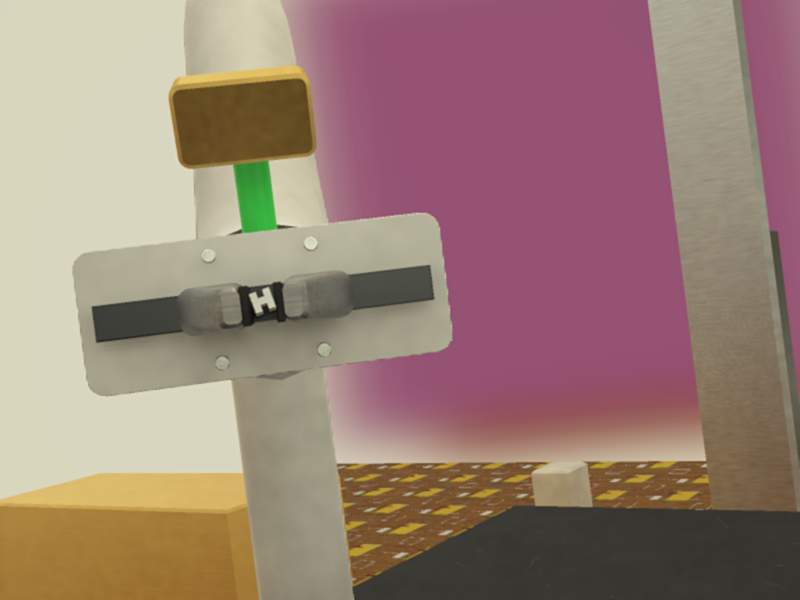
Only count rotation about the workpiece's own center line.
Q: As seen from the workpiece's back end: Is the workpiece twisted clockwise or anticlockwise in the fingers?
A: clockwise

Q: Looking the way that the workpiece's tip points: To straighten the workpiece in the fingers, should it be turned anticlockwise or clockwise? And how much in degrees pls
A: 13° anticlockwise

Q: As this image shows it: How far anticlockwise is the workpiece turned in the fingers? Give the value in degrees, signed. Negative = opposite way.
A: 13

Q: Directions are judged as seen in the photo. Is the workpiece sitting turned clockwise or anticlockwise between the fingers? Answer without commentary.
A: anticlockwise
